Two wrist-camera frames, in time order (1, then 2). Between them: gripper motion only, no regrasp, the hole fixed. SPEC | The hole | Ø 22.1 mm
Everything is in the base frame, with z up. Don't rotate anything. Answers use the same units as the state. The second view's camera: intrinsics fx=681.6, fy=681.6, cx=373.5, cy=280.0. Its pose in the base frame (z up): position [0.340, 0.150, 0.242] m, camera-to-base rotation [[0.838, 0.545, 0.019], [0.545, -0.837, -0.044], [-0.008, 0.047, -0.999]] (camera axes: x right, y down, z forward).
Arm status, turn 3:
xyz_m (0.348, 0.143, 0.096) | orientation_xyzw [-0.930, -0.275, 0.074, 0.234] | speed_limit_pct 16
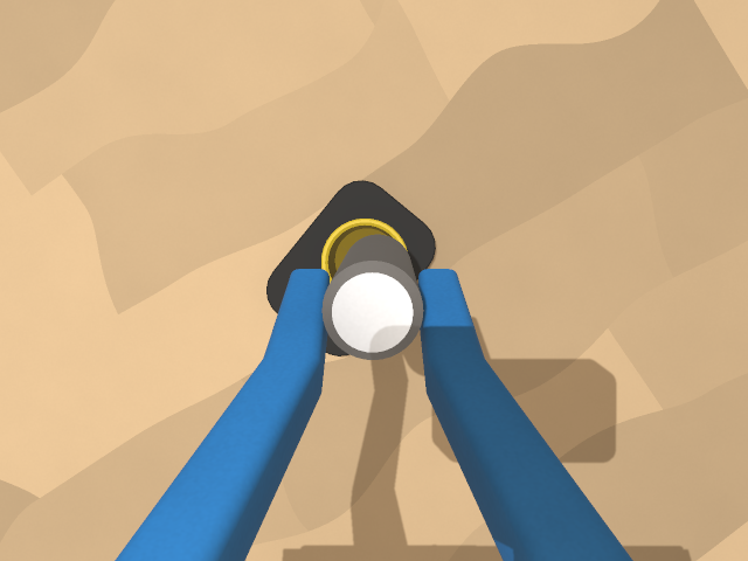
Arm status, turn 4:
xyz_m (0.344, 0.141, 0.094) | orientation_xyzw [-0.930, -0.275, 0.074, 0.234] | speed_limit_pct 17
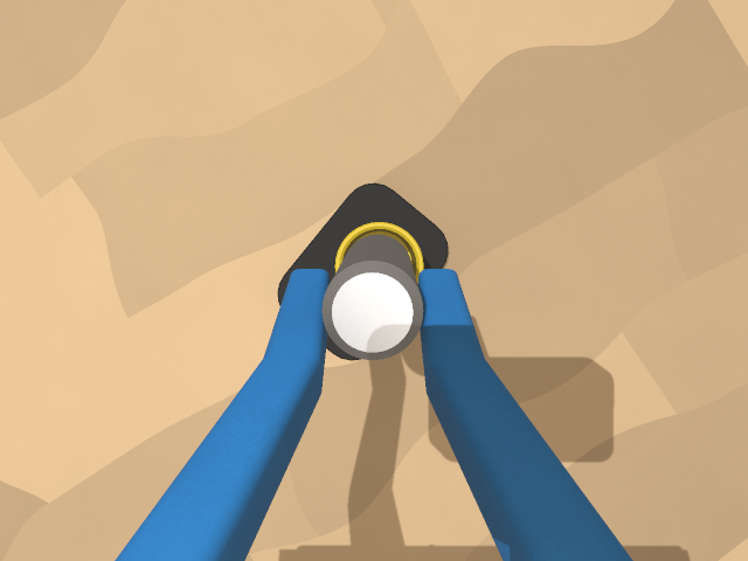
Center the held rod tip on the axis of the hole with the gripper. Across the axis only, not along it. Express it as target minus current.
(0.000, 0.000, 0.000)

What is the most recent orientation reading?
[-0.930, -0.275, 0.074, 0.234]
